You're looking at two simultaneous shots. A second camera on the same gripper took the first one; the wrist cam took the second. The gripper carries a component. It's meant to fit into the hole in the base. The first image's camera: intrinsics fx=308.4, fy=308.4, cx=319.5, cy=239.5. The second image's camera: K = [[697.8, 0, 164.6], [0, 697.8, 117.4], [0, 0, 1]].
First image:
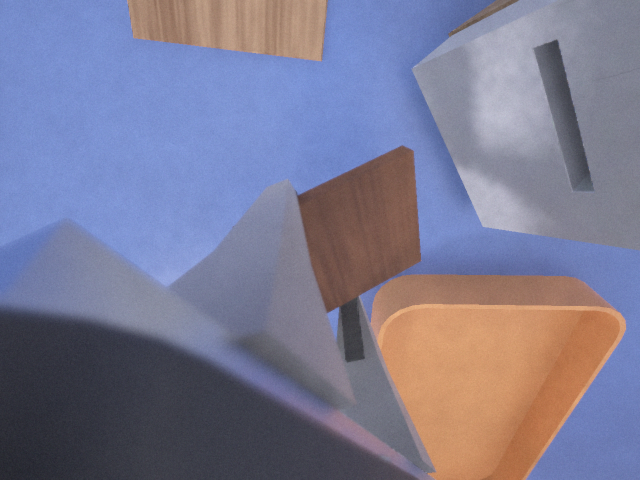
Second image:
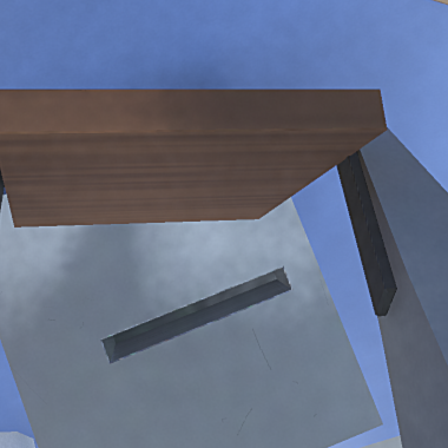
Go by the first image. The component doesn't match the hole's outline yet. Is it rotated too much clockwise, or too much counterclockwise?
It's rotated too much clockwise.
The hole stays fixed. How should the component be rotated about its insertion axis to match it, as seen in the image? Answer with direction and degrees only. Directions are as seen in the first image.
counterclockwise 19 degrees
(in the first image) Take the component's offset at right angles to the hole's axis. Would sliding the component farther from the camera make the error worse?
Yes
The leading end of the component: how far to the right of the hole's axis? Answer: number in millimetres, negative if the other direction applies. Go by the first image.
-13.8
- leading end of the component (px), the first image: (413, 209)
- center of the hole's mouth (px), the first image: (565, 126)
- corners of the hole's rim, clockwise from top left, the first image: (532, 48), (556, 39), (593, 192), (572, 191)
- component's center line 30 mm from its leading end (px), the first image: (330, 253)
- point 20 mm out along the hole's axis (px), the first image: (521, 173)
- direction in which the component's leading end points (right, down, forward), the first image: [0.88, -0.45, 0.16]
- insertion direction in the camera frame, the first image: [0.72, -0.66, 0.21]
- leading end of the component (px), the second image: (139, 209)
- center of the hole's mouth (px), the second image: (197, 314)
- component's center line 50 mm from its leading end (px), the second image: (195, 114)
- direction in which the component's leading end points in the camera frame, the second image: [-0.16, 0.33, 0.93]
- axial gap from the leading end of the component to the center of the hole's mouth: 34.7 mm
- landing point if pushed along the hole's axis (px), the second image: (143, 207)
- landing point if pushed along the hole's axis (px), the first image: (480, 144)
